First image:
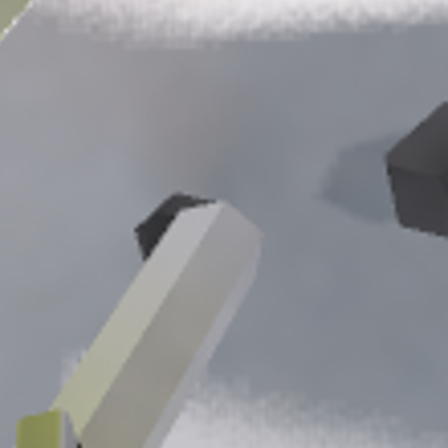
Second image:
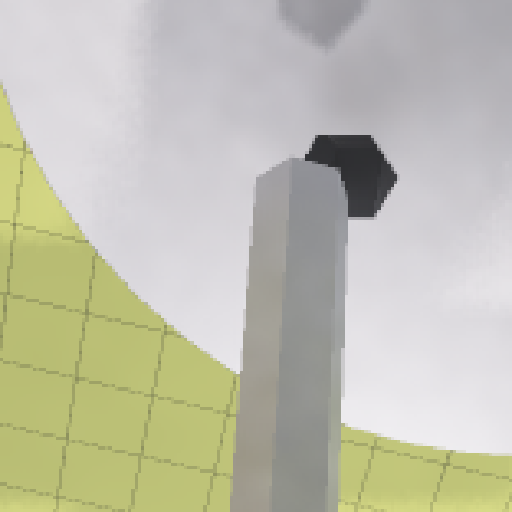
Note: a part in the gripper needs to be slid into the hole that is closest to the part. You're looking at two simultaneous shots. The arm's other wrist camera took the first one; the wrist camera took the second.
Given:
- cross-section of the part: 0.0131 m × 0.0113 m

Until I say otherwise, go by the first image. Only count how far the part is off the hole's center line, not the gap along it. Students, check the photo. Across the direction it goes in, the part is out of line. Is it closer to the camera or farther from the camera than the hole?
Closer

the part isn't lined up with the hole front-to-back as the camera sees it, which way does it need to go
back, away from the camera

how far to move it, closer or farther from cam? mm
farther, 5 mm

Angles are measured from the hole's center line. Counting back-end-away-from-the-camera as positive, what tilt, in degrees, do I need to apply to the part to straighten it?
-3 degrees

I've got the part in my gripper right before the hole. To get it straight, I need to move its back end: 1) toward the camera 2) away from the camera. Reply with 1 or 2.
1

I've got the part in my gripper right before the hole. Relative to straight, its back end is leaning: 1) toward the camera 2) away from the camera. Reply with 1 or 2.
2

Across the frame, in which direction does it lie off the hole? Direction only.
right

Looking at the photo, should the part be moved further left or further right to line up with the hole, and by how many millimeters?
Further left, 4 mm

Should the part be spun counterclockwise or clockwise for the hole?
Counterclockwise

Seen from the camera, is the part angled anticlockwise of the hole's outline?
No

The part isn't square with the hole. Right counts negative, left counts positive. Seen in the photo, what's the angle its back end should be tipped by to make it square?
-21°
